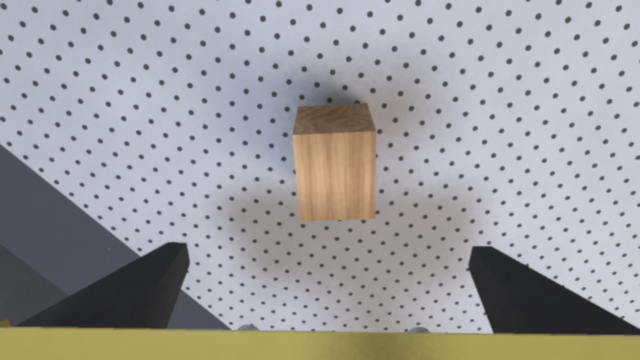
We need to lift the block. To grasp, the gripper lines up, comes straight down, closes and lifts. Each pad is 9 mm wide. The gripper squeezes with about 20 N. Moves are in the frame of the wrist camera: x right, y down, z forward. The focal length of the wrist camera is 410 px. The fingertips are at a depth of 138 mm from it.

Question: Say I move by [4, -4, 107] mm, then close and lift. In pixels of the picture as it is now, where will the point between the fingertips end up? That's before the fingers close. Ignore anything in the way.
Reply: [332, 216]

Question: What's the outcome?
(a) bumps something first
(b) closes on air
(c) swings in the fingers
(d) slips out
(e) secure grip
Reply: b
